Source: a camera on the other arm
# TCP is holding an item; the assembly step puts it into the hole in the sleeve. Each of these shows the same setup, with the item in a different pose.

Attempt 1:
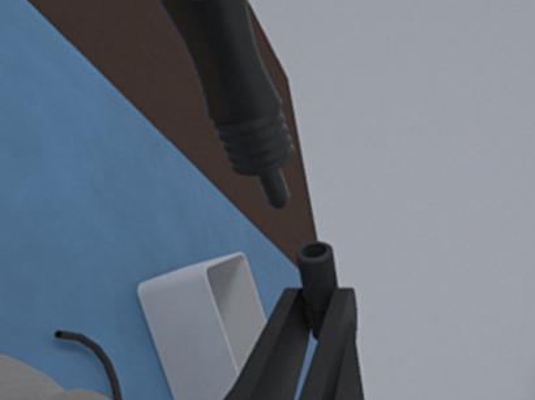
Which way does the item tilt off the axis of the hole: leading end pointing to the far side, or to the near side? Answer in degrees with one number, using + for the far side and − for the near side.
6
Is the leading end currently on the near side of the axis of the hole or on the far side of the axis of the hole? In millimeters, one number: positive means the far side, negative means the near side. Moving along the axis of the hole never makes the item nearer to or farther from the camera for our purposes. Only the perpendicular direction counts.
5.7
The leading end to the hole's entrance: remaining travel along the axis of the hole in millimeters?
9.0 mm

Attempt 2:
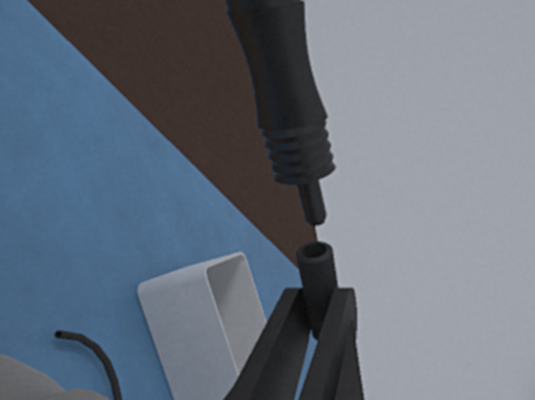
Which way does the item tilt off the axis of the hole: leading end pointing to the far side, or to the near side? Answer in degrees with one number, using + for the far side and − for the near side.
-5
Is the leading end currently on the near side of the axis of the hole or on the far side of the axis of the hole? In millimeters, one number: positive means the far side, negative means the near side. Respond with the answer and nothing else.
2.5
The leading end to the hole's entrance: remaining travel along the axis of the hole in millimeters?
5.1 mm

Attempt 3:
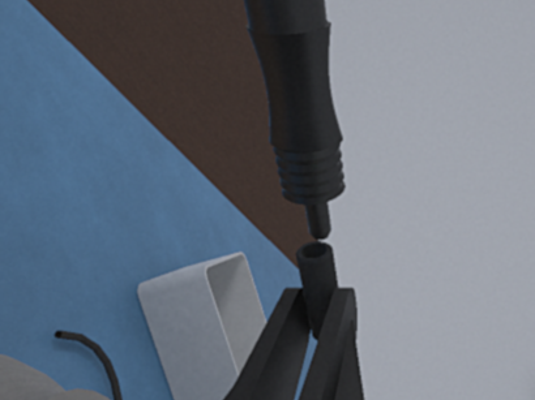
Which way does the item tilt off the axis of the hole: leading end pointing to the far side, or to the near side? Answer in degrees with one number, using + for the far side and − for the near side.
2
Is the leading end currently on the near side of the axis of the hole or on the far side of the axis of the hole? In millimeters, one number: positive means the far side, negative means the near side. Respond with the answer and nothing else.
0.6
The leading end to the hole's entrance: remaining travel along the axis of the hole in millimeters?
3.0 mm

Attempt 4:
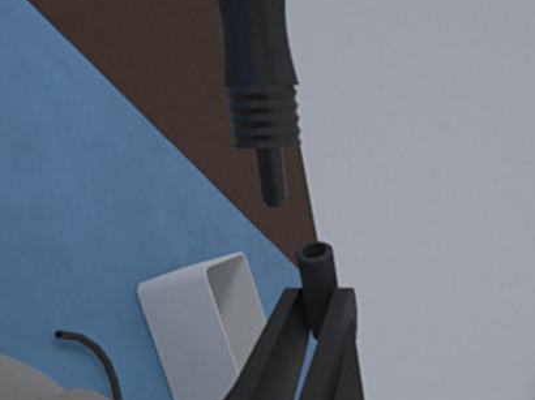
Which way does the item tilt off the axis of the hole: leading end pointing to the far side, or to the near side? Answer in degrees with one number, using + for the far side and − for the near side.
-17
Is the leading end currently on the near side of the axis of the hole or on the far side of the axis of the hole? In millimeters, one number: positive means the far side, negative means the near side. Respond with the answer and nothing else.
-1.4
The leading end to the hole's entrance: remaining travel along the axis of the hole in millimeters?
12.9 mm

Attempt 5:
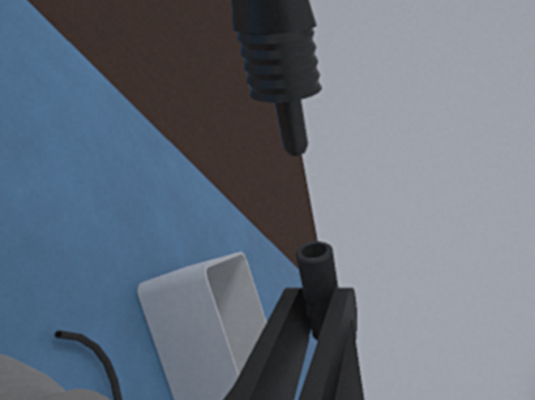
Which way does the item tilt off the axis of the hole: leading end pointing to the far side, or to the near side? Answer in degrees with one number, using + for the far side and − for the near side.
0
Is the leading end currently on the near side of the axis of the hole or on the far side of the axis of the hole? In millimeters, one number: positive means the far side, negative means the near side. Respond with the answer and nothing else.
0.0
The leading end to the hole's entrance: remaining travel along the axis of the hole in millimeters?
22.3 mm
